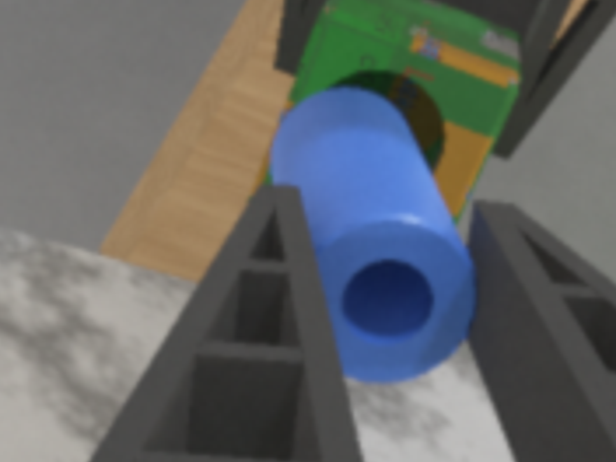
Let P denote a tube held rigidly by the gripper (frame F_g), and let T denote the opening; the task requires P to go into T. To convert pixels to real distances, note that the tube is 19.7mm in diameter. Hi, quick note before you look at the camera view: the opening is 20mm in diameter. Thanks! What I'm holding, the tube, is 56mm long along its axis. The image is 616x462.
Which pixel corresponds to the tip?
(341, 158)
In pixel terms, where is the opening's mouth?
(375, 137)
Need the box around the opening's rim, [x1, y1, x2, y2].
[306, 69, 445, 204]
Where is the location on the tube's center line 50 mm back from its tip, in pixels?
(381, 282)
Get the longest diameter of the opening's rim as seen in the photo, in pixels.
139 px
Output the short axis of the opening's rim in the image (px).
134 px
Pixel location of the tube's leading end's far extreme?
(319, 223)
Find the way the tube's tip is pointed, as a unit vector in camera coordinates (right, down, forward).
[0.04, -0.41, 0.91]
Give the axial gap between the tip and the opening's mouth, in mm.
11 mm
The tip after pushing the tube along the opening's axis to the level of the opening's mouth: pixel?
(350, 136)
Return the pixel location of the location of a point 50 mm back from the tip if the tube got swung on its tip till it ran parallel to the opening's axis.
(292, 283)
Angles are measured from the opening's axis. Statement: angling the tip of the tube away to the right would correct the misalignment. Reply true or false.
true
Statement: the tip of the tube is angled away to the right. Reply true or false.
false
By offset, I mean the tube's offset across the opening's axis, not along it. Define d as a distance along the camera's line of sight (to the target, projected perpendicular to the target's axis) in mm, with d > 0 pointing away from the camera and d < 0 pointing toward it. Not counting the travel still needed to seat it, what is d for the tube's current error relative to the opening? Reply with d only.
1
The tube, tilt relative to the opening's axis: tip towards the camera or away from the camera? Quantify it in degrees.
away, 3.7°
